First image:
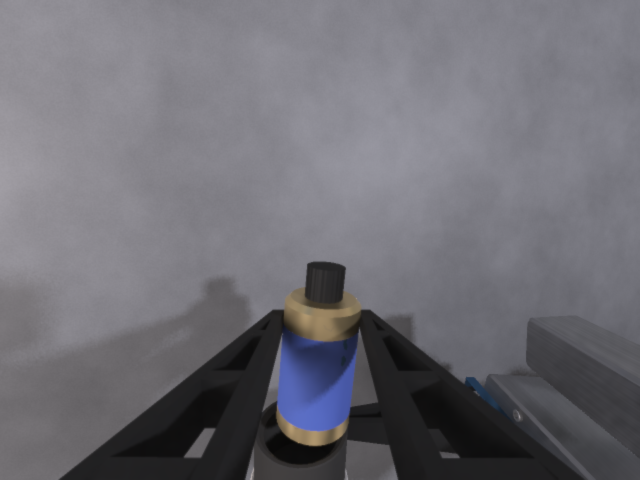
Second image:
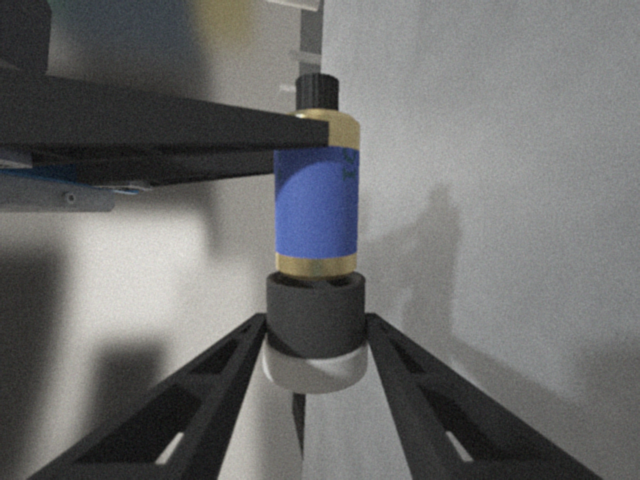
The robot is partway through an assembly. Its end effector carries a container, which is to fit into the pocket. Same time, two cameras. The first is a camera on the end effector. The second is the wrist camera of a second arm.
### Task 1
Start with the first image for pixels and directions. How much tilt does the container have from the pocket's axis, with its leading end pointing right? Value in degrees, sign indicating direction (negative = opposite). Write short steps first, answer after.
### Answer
Leading end at [312, 419]
50 mm back along its center line: [323, 301]
If it were straight, that would be at [317, 300]
The difference has a component of 6.2 px right
At about 2.63 px/mm, that's 6.2 / 2.63 = 2.4 mm
Its tail end leans asin(2.4 / 50) = 3° that way, so its leading end points left
Answer: -3

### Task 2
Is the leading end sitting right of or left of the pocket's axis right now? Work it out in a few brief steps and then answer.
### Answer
Leading end at [312, 419], pocket at [301, 425]
Gap along the axis ≈ 3.1 mm
Pushed straight in, it lands at [311, 425]
Its miss has a component of 10.6 px right
Scale that way ≈ 2.46 px/mm
Offset = 10.6 / 2.46 = 4.3 mm
Answer: Right

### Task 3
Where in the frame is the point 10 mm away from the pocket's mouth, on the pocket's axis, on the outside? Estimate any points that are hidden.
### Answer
[302, 403]

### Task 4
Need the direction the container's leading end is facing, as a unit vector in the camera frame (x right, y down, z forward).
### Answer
[-0.09, 0.99, 0.14]

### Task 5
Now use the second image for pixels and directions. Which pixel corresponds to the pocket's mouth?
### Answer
[315, 276]

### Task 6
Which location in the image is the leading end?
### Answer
[316, 270]

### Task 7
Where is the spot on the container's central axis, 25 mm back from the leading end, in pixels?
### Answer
[316, 201]

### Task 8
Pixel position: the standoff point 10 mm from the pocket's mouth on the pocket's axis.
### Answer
[316, 250]

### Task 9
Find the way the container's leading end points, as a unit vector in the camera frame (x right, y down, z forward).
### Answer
[-0.01, 0.99, 0.15]

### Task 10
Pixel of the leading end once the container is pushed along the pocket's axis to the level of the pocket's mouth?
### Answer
[316, 278]
